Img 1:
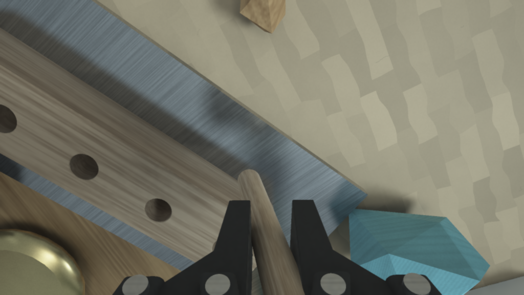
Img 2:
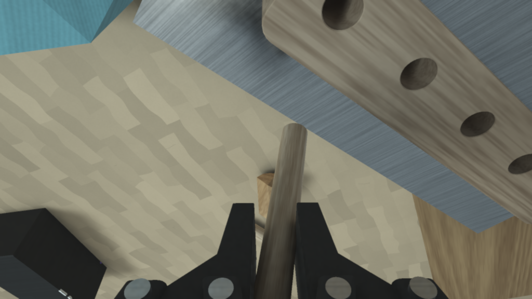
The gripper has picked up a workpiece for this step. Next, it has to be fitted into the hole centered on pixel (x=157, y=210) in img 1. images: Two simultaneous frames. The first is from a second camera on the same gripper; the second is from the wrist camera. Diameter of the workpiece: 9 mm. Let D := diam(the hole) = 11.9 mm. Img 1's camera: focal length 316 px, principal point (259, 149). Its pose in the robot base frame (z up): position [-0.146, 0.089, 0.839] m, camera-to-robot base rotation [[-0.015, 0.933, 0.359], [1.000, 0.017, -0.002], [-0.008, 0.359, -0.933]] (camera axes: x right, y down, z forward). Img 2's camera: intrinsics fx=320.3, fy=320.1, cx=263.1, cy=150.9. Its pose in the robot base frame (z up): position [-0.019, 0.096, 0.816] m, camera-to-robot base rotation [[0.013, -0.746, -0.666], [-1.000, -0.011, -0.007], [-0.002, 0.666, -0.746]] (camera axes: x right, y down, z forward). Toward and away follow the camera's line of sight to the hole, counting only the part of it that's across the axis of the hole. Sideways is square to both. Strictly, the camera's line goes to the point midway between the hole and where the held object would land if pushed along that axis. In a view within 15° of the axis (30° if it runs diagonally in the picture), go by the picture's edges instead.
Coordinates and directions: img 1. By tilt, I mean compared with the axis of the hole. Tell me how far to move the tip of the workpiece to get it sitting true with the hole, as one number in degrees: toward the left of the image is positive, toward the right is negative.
-6.8°

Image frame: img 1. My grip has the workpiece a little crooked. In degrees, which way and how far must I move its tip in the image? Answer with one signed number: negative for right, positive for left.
-6.8°

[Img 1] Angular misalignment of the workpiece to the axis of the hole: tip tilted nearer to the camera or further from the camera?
further

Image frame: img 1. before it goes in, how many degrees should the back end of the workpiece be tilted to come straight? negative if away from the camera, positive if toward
-7.8°

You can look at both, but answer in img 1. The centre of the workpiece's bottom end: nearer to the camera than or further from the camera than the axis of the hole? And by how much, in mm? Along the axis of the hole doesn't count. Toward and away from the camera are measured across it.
nearer, 32 mm

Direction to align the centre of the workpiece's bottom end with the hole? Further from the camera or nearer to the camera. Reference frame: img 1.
further
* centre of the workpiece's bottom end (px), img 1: (248, 180)
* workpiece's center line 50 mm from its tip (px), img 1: (272, 254)
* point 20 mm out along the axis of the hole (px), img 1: (141, 238)
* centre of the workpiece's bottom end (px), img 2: (294, 132)
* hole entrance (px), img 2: (419, 75)
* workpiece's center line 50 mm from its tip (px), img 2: (275, 268)
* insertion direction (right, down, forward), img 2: [0.00, -0.67, 0.75]
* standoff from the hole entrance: 7 mm
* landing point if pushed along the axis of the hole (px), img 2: (293, 120)
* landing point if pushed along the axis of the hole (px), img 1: (249, 172)
